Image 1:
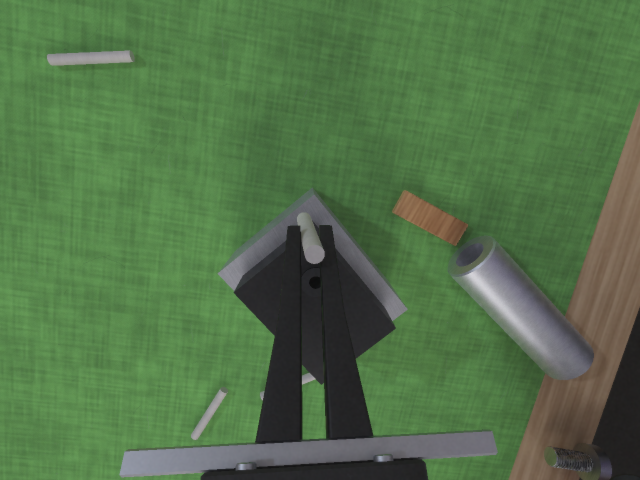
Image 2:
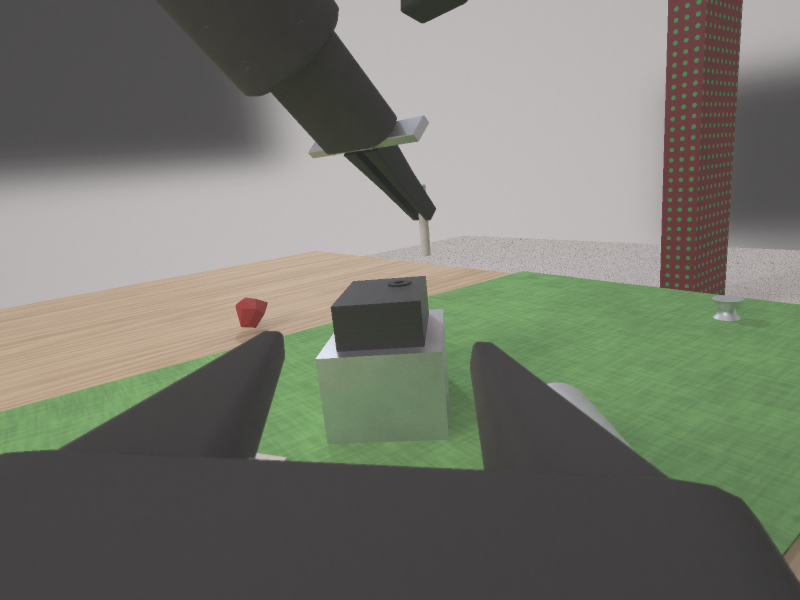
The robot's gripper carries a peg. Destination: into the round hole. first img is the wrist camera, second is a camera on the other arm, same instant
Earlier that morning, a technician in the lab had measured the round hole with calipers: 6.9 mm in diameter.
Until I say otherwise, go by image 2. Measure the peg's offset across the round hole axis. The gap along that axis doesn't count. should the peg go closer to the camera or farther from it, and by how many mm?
closer to the camera, 29.4 mm

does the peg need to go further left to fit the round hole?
yes

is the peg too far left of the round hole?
no

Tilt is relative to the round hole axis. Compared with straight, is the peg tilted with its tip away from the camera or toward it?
It's tilted with its tip away from the camera.

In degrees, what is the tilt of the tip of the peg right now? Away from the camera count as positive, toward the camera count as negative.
+6.0°
